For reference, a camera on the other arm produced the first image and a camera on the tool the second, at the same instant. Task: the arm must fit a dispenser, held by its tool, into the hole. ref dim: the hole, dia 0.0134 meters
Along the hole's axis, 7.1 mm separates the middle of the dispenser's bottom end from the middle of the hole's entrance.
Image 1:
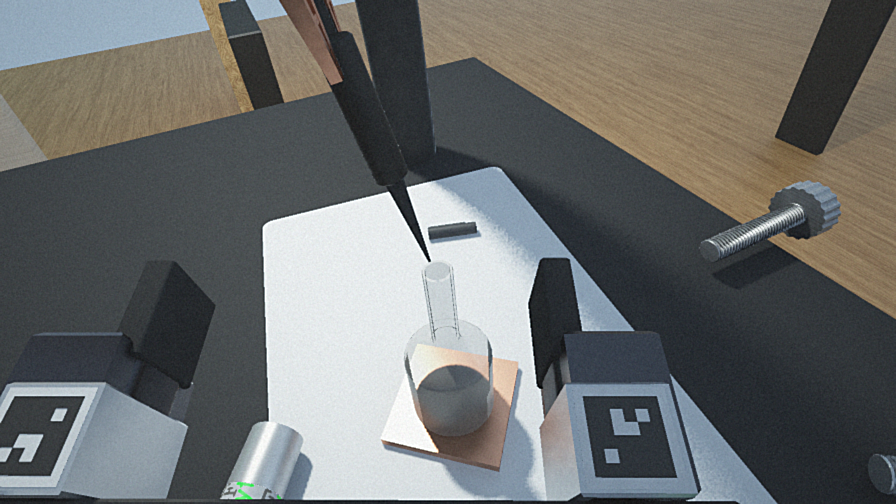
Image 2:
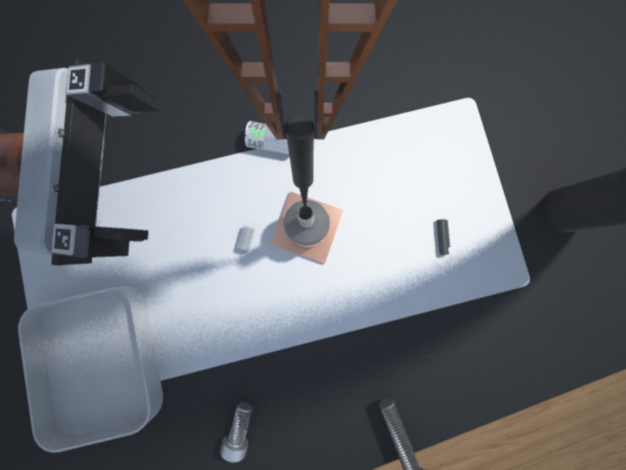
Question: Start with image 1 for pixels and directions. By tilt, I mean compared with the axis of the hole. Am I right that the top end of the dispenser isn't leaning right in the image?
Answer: Yes
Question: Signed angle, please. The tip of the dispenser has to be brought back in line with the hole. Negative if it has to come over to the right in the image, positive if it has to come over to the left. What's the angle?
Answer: 12.0°
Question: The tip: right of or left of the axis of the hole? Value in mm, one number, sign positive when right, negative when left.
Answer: -3
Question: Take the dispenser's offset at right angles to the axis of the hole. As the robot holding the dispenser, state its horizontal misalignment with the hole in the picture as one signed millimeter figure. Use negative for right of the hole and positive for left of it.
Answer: +3 mm
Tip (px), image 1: [429, 261]
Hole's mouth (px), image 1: [437, 270]
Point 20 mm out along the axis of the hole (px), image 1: [433, 240]
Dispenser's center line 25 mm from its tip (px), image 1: [413, 224]
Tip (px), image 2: [305, 207]
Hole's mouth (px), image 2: [305, 212]
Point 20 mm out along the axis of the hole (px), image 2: [304, 208]
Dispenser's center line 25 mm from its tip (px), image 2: [304, 196]
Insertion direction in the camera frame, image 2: [0.00, 0.08, 1.00]
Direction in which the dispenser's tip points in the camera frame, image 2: [0.00, 0.29, 0.96]
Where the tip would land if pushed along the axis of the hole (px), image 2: [305, 209]
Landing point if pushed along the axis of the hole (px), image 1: [431, 271]
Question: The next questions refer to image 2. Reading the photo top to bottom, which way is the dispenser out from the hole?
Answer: Toward the top
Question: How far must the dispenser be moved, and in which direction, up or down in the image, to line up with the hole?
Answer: 3 mm down
